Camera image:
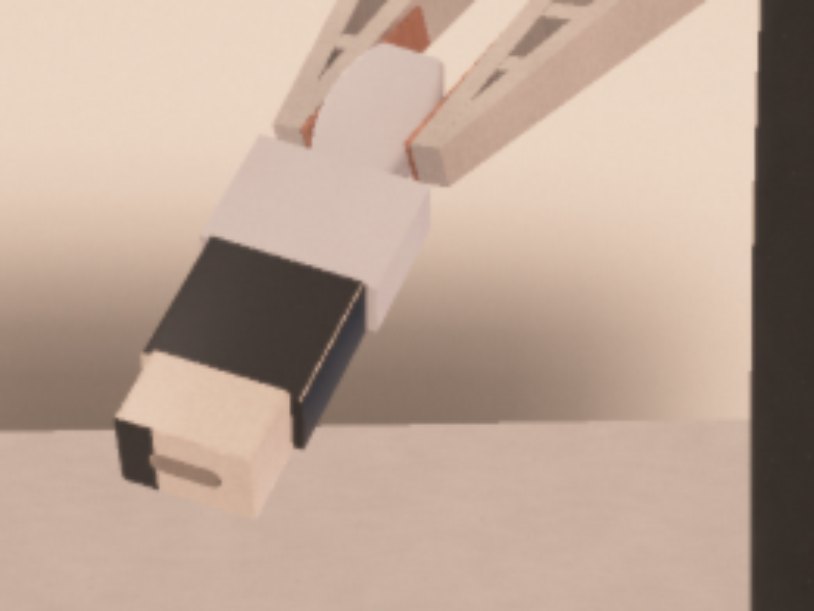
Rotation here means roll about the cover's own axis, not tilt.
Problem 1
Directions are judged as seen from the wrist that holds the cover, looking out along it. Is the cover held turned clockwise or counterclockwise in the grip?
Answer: counterclockwise
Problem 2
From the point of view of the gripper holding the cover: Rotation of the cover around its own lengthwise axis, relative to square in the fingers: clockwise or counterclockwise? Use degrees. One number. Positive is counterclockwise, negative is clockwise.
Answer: 17
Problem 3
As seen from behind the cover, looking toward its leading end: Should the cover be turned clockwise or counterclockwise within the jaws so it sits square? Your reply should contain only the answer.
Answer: clockwise
